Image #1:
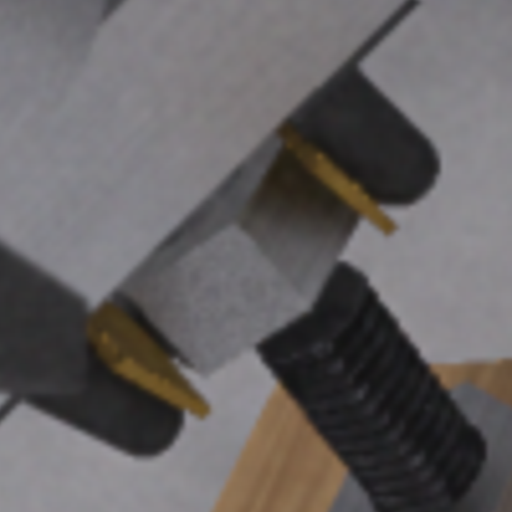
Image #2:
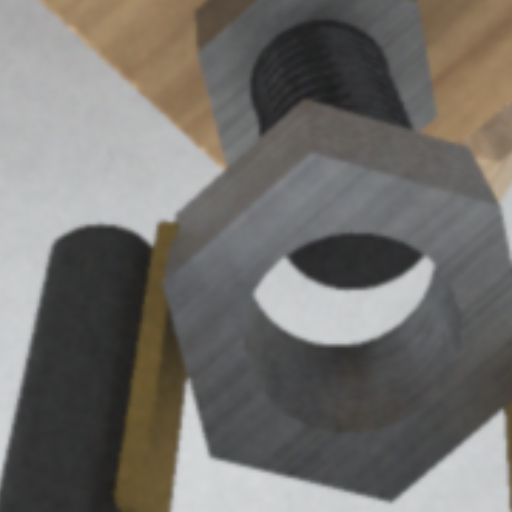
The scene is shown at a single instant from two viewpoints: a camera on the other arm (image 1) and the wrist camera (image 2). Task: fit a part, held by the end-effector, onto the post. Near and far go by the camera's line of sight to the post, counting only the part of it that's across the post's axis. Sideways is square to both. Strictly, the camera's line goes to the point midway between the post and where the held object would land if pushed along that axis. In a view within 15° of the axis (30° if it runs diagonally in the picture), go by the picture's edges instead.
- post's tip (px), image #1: (304, 306)
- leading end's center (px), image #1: (259, 285)
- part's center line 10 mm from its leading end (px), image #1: (216, 236)
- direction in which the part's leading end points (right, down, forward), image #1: [0.60, 0.60, 0.53]
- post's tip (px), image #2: (360, 222)
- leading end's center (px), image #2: (340, 257)
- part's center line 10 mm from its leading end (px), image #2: (347, 300)
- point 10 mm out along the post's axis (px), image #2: (374, 271)
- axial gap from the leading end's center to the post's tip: 7.4 mm
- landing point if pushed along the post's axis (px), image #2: (331, 222)
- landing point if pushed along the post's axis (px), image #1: (285, 319)
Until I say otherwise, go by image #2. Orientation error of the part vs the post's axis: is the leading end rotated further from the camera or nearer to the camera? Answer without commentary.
further
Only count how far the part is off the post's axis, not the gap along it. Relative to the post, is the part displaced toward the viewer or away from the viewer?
Toward the viewer
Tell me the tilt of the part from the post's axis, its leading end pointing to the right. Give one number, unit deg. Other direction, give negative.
1.7
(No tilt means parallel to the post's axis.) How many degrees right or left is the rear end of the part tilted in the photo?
1.7° left.
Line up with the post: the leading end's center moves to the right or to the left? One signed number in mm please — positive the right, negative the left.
3.1
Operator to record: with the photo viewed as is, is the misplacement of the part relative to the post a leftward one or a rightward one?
Leftward
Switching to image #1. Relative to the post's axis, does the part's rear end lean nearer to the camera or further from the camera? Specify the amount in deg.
further, 8.4°
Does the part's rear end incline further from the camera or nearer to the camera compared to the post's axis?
further
